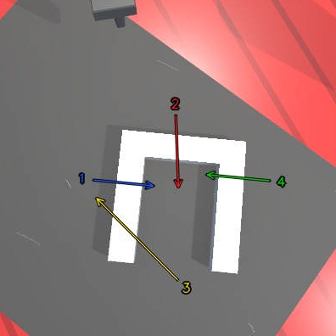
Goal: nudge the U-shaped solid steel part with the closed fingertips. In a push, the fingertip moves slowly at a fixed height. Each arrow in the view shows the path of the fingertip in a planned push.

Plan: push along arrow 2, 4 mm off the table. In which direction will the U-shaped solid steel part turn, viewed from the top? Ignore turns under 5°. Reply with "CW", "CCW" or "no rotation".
no rotation
